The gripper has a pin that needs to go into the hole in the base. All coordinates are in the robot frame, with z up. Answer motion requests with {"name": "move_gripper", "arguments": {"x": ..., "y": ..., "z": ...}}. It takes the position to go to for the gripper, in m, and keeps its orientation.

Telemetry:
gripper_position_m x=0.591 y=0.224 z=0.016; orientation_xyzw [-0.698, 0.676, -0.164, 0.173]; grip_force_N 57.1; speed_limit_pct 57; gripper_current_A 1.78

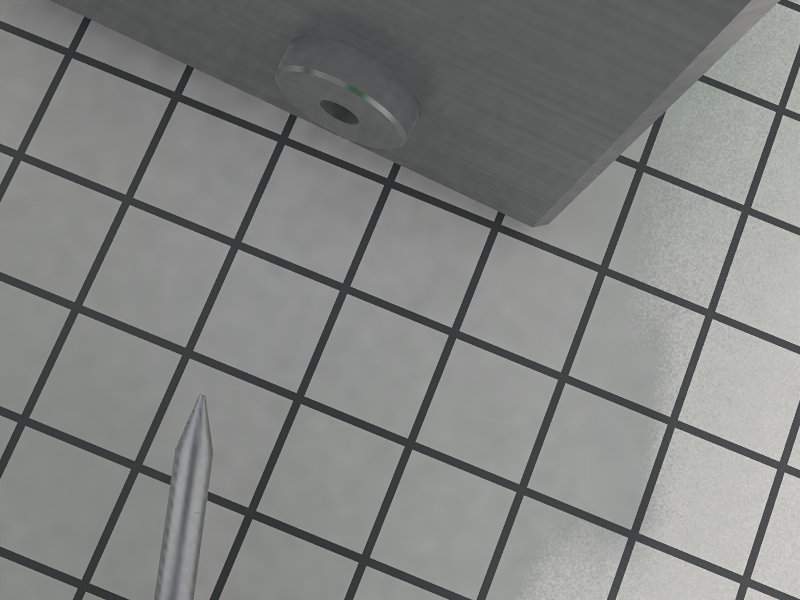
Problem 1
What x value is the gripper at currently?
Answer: 0.591 m

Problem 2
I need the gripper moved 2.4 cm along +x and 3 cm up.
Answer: {"name": "move_gripper", "arguments": {"x": 0.615, "y": 0.224, "z": 0.046}}
